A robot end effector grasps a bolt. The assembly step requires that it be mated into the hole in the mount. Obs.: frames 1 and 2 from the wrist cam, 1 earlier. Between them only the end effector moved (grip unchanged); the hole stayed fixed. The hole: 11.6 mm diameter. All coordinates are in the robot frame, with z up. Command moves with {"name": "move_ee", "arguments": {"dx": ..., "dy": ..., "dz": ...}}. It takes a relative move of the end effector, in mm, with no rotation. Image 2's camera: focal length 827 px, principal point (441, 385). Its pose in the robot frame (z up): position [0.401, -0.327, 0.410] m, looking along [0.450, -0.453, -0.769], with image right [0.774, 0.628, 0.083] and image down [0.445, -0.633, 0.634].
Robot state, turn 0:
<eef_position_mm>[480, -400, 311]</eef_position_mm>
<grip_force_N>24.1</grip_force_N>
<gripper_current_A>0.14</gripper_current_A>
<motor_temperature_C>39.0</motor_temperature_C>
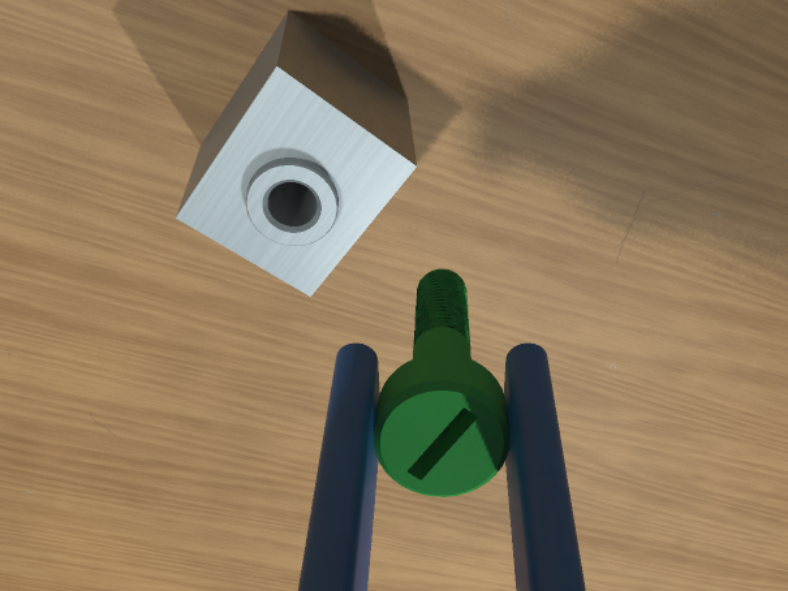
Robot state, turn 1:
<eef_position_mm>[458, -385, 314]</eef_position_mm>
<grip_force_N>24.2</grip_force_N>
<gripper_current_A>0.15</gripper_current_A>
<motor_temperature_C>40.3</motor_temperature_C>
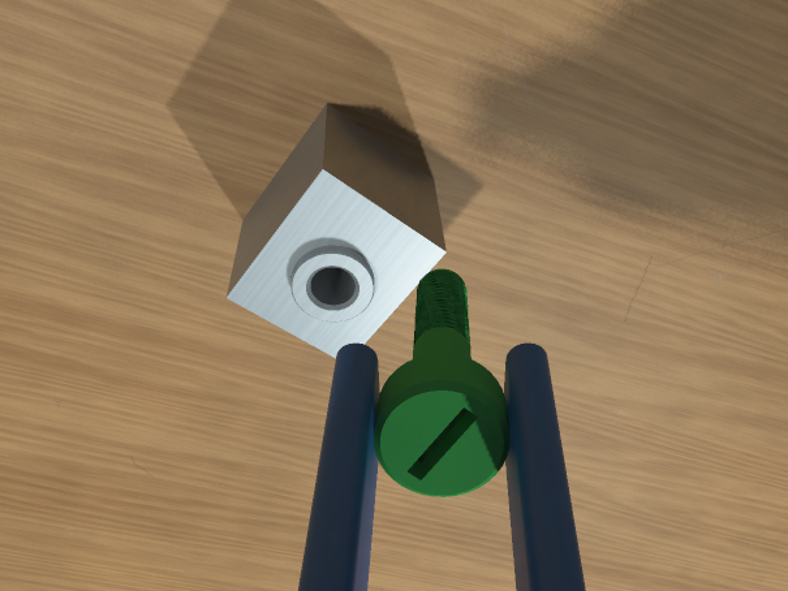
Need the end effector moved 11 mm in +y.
{"name": "move_ee", "arguments": {"dx": 0, "dy": 11, "dz": 0}}
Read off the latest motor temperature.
40.3 C
